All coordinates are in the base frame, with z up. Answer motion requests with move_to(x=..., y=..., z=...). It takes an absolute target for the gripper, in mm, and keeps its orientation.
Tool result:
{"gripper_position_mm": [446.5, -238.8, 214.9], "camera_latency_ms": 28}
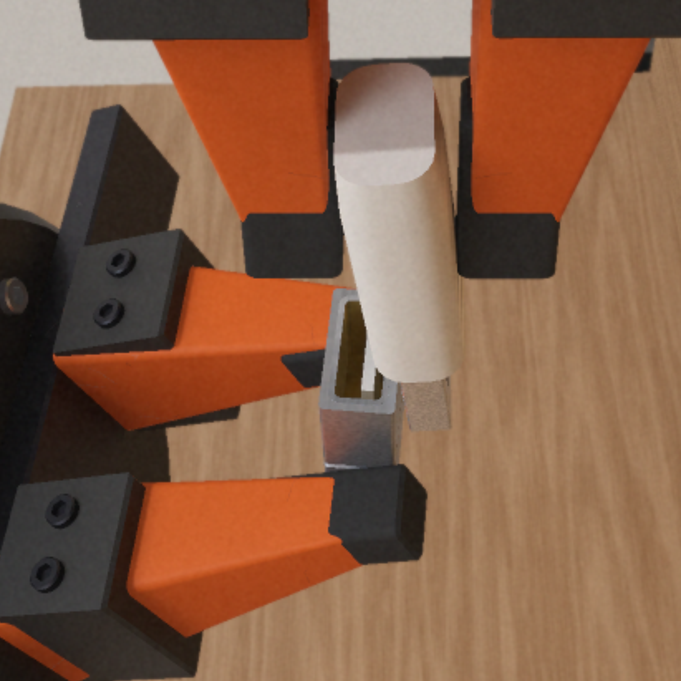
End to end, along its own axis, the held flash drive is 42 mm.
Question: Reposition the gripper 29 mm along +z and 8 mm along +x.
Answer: move_to(x=454.5, y=-238.8, z=243.9)
